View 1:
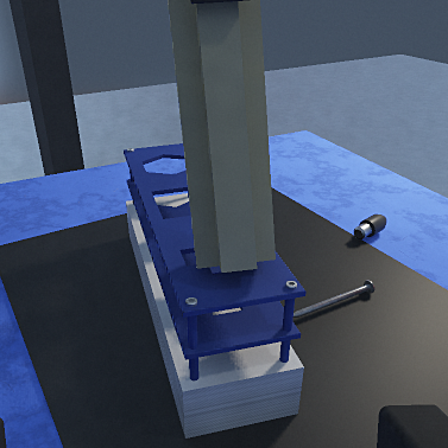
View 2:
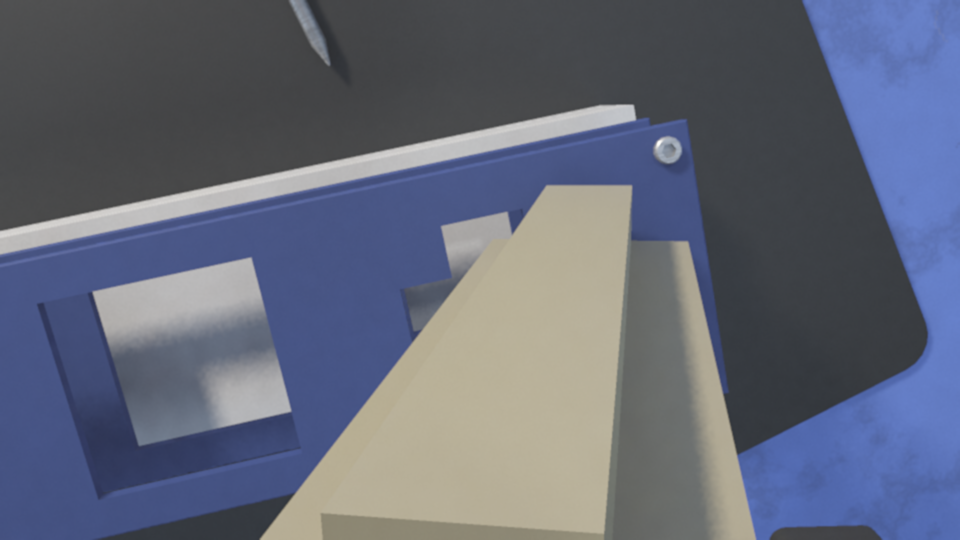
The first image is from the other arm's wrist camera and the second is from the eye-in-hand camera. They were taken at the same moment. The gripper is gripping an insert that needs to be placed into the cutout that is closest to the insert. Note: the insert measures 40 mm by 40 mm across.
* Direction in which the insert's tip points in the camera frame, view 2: [0.18, -0.25, 0.95]
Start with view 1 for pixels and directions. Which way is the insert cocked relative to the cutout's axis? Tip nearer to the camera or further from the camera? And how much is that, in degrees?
Nearer, 16 degrees
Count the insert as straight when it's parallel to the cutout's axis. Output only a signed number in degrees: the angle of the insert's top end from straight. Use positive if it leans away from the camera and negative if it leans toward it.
16
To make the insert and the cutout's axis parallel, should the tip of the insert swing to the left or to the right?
Left
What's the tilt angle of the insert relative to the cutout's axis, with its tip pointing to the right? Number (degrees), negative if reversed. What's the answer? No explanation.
5
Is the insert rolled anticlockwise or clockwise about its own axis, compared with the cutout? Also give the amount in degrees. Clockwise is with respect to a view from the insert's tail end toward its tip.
Clockwise, 10 degrees
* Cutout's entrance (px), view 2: x=500, y=308
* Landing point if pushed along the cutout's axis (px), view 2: x=582, y=274
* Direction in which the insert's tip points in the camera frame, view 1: [0.11, 0.95, 0.28]
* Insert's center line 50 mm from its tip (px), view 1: x=226, y=162
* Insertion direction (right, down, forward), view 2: [-0.10, -0.18, 0.98]
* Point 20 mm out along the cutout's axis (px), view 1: x=218, y=220
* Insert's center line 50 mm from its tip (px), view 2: x=569, y=363
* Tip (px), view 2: x=588, y=280
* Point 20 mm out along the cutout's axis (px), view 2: x=513, y=331
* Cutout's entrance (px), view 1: x=218, y=252
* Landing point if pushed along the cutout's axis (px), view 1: x=234, y=269
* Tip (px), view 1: x=234, y=259
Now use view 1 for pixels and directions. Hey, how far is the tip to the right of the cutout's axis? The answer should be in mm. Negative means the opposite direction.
8.7
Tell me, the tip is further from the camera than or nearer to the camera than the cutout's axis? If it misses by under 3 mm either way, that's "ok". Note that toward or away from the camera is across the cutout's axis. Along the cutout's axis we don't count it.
Nearer
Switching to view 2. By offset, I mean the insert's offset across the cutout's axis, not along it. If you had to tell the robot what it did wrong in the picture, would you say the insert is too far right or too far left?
I'd say it's too far right.
